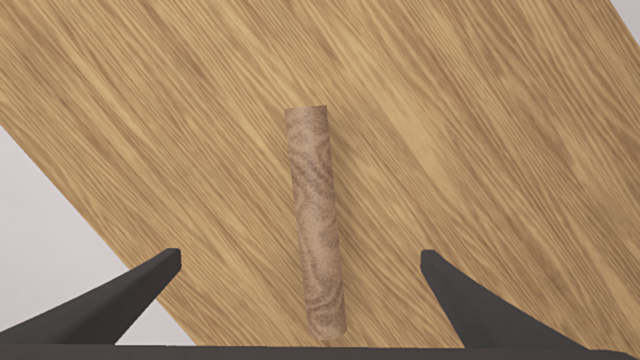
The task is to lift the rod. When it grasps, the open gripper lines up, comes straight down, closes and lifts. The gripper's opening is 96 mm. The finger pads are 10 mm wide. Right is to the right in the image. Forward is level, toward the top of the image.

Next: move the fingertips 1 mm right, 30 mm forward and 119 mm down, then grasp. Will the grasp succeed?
Yes

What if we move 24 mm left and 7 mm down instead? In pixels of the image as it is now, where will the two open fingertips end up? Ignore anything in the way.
(130, 252) and (358, 254)

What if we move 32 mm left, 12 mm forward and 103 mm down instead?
(187, 186) and (334, 186)

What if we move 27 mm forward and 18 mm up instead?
(158, 202) and (436, 203)
